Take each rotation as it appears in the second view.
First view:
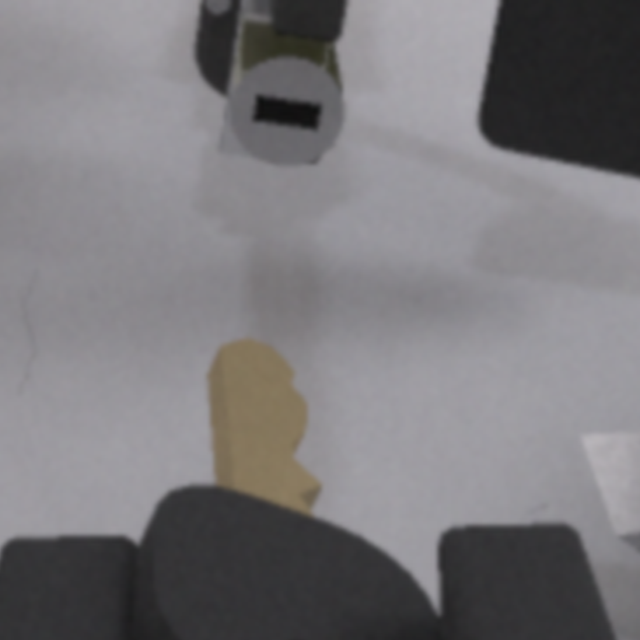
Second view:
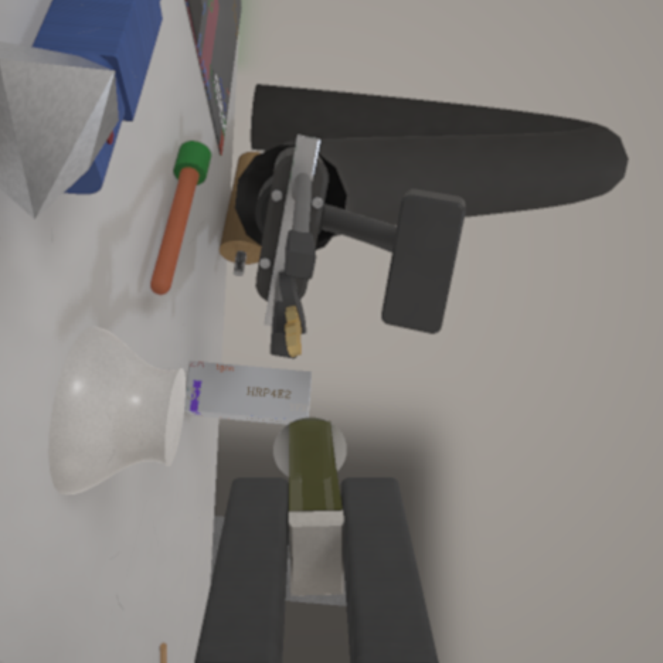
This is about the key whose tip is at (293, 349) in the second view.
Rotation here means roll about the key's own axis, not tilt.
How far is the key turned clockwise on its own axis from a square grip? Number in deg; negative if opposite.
-26
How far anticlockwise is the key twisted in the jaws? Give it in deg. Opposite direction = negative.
26
